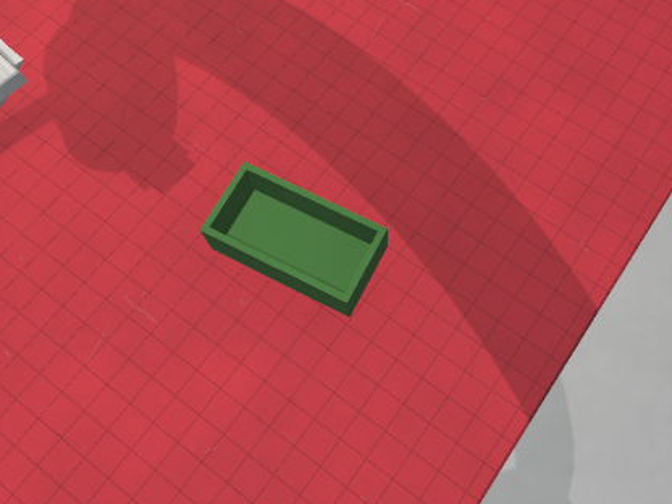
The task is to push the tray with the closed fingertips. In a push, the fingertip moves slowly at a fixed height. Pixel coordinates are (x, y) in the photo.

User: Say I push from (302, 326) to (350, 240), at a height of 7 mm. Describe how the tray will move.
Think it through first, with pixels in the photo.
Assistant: In the photo, it goes mostly up.
The center of mass is at (297, 241).
The push's line passes right of the center of mass.
Pushing up, right of the center of mass, turns it counterclockwise.
Answer: It slides, and turns counterclockwise by about 45° (seen from above).
